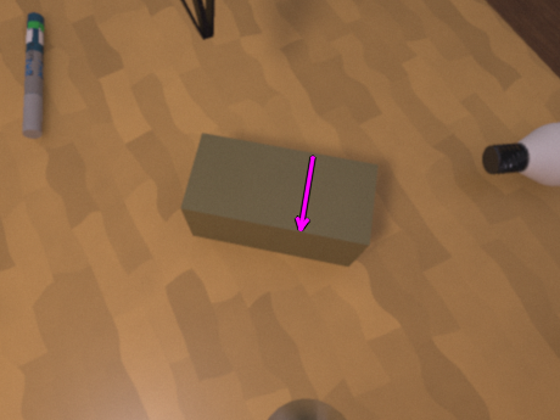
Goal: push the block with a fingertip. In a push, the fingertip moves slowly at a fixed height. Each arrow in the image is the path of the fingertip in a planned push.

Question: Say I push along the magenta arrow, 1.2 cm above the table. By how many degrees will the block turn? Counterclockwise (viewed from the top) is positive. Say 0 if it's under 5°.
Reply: -29

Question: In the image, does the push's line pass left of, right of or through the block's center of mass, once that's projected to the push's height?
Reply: Right of it

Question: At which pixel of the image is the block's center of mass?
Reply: [278, 202]

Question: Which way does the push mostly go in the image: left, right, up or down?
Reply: down

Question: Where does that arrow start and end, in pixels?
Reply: From [312, 157] to [300, 228]
